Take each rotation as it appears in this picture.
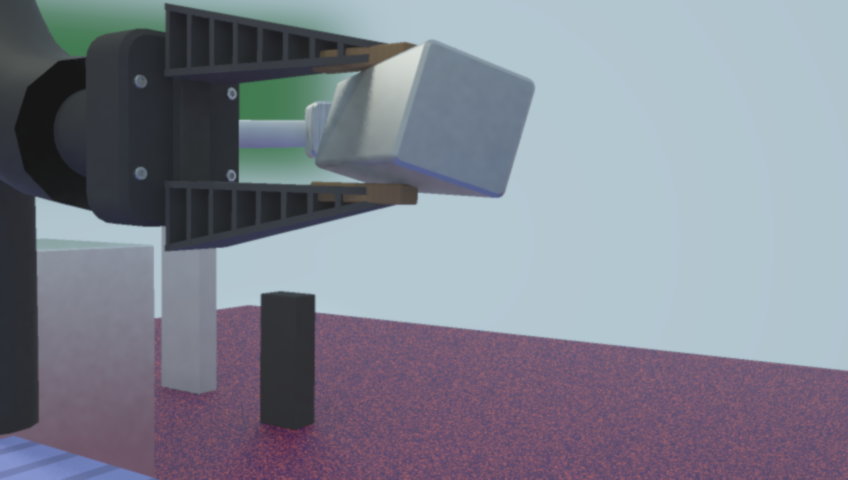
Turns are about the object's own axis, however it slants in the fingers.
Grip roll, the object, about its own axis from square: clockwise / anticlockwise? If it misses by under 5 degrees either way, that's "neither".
clockwise
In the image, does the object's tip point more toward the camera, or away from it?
toward
